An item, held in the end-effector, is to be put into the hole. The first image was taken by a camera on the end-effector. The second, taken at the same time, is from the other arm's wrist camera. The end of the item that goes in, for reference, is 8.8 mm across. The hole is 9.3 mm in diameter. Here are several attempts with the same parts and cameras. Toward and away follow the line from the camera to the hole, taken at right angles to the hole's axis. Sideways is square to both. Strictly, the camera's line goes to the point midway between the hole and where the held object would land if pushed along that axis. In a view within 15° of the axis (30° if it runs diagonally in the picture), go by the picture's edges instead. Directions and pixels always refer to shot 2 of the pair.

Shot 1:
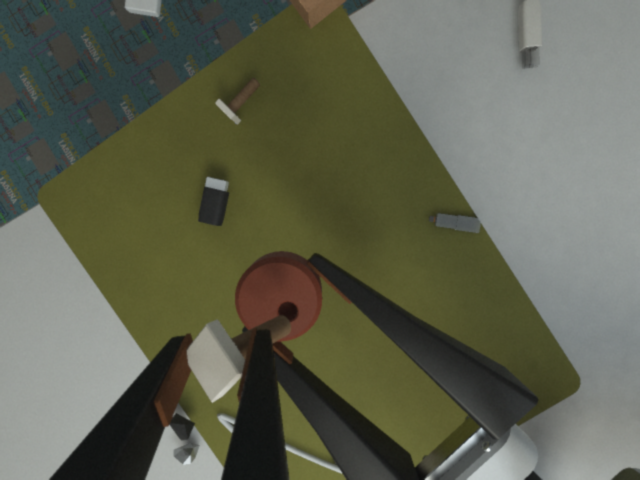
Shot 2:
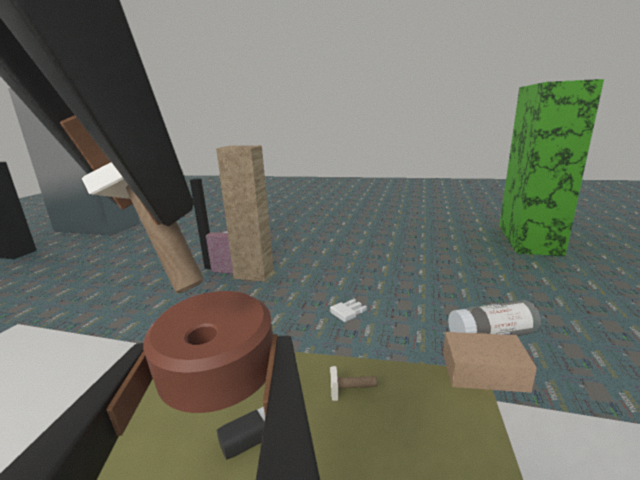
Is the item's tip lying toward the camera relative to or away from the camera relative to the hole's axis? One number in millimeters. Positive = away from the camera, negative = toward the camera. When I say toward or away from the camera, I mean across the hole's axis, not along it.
0.0

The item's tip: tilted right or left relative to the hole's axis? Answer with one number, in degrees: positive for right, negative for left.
11.8
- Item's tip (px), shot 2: (191, 288)
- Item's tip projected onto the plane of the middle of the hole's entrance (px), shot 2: (201, 333)
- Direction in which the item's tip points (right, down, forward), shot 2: [0.42, 0.91, 0.02]

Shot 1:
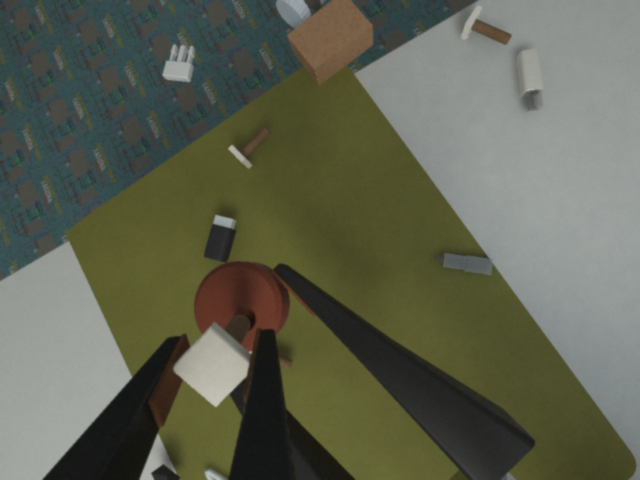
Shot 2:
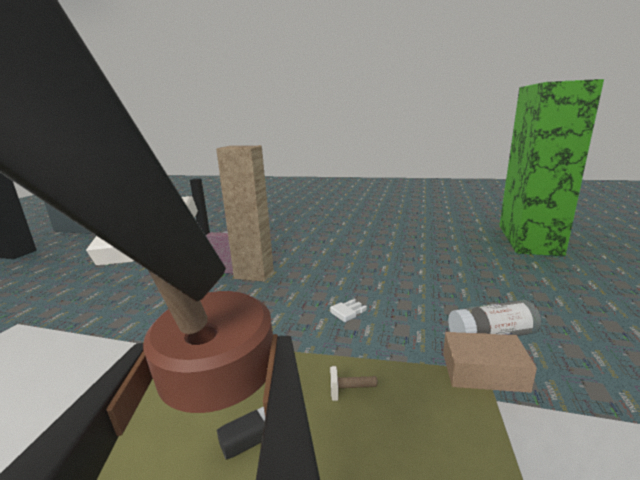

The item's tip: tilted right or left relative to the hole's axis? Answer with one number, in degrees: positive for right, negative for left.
8.4
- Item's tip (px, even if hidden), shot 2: (194, 324)
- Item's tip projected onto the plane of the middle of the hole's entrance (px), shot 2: (197, 334)
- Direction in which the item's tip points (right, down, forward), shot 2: [0.09, 0.78, 0.61]

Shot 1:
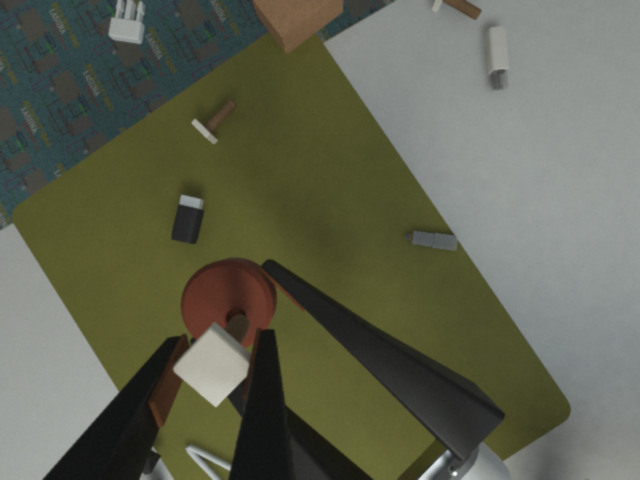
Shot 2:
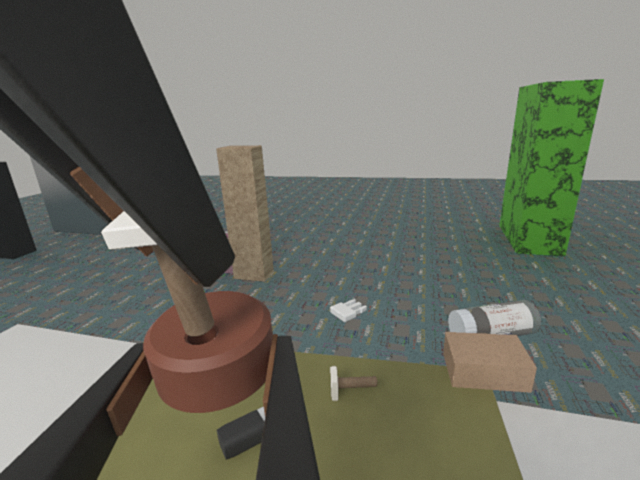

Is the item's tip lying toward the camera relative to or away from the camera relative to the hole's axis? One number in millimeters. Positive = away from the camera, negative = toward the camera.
-3.3

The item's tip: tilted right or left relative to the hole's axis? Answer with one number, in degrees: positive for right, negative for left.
5.1
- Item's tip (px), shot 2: (200, 328)
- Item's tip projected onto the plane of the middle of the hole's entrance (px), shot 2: (203, 339)
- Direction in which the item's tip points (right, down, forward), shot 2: [0.10, 0.87, 0.48]

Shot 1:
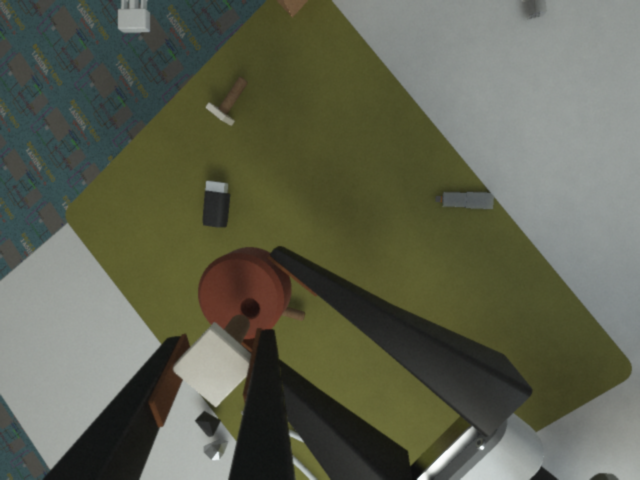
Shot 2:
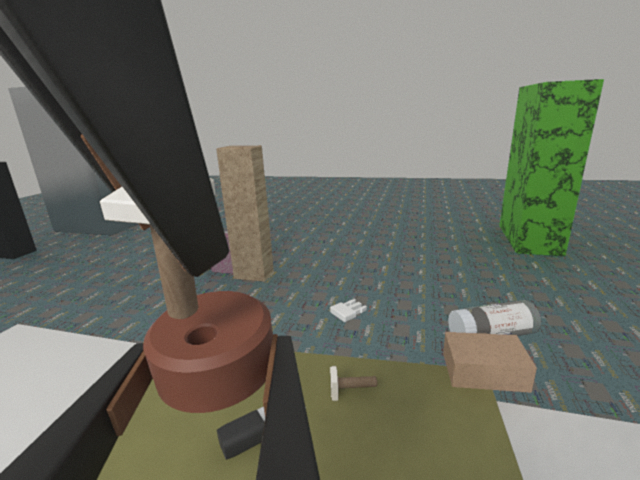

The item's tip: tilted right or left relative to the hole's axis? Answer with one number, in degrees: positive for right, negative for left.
-2.9
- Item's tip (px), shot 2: (183, 311)
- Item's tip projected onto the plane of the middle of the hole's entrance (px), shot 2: (190, 337)
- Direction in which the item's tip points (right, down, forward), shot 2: [-0.06, 0.87, 0.50]
